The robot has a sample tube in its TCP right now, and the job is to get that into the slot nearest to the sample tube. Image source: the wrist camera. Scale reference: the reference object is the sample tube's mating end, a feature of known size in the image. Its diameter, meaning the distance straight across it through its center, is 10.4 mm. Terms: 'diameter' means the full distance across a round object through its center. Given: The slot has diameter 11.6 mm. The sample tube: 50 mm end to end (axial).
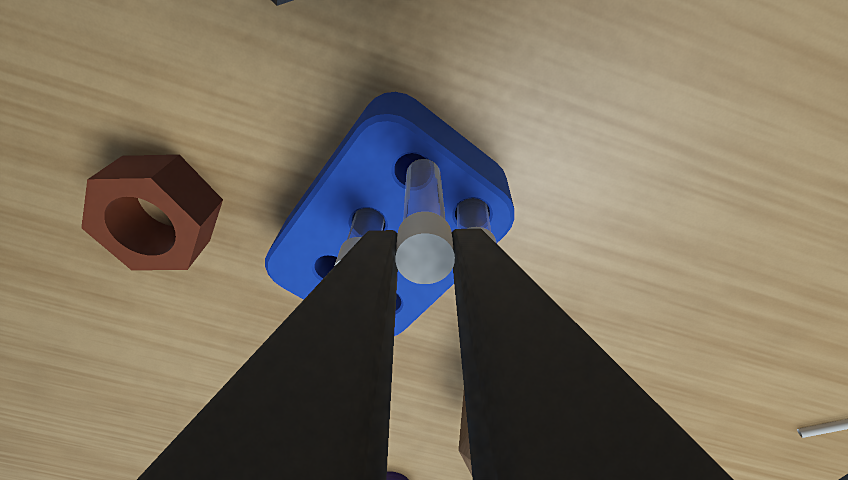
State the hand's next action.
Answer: Swing the sample tube's rear end 2 degrees to the left and 5 degrees further from the camera, pivoting on its leading end. Move the sample tube 3.4 mm to the left and 1.6 mm further from the camera. Then slide it straight in.
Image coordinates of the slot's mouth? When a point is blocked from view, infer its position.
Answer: (412, 171)
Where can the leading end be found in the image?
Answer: (423, 174)
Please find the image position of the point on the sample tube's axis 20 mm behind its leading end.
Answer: (423, 201)
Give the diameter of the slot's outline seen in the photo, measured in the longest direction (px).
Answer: 37
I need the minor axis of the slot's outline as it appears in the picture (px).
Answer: 34
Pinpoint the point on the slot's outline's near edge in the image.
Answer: (414, 154)
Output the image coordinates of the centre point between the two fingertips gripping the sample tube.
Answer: (424, 241)
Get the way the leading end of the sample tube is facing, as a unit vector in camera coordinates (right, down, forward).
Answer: [-0.01, -0.48, 0.87]
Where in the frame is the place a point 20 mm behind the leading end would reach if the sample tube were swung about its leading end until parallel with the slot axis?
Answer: (420, 206)
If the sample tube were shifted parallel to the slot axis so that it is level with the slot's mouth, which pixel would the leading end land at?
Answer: (424, 168)
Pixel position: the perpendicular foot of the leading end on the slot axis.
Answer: (411, 177)
